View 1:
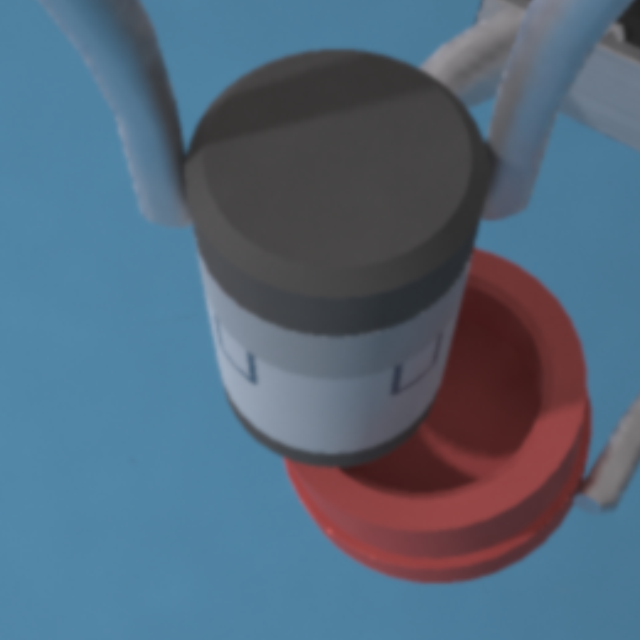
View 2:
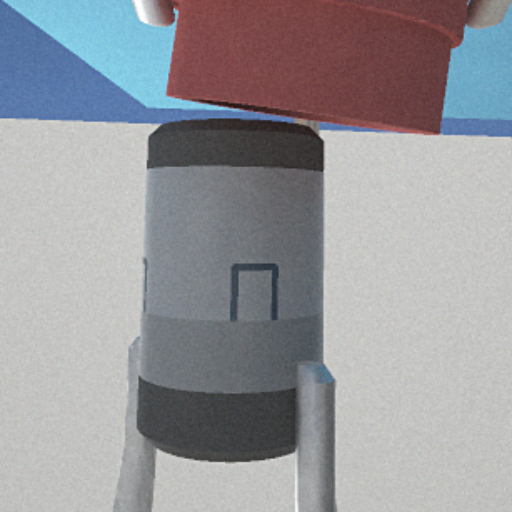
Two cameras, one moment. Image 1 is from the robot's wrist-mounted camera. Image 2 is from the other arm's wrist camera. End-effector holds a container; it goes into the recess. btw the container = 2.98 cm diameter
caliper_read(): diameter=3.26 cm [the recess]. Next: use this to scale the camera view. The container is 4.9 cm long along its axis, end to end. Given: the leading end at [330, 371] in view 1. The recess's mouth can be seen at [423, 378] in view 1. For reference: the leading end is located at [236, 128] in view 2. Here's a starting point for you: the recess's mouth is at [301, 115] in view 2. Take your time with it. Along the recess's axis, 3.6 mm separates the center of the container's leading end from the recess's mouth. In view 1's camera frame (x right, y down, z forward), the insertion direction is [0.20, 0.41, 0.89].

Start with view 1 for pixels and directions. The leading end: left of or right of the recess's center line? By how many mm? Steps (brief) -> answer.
Leading end at [330, 371], recess at [423, 378]
Gap along the axis ≈ 3.6 mm
Pushed straight in, it lands at [334, 381]
Its miss has a component of 86.0 px left
Scale that way ≈ 7.17 px/mm
Offset = 86.0 / 7.17 = 12.0 mm
Answer: 12.0 mm left

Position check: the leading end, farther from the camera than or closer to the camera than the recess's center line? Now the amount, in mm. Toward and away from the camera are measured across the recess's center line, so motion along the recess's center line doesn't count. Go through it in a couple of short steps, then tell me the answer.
View 1: leading end at [330, 371], recess at [423, 378]
View 2: leading end at [236, 128], recess at [301, 115]
Let g be the gap along the axis, d the offset away from view 1's camera, and s the offset to the right in view 1
s ≈ -12.0 mm
In view 1 it looks 3.4 mm out along the axis: 0.41 g + 0.91 d + 0.09 s = 3.4
In view 2 it looks 3.8 mm out along the axis: 1.0 g - 0.02 d - 0.02 s = 3.8
Solving: g = 3.6 mm, d = 3.3 mm
Answer: 3.3 mm farther

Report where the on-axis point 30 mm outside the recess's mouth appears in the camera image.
[401, 272]

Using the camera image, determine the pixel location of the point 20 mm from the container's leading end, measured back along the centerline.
[332, 301]

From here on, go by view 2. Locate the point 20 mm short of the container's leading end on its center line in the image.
[234, 247]

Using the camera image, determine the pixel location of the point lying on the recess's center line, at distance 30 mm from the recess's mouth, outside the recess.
[274, 301]

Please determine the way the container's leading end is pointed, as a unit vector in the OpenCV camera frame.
[0.01, -0.99, 0.15]

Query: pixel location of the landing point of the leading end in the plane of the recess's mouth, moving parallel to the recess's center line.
[239, 107]
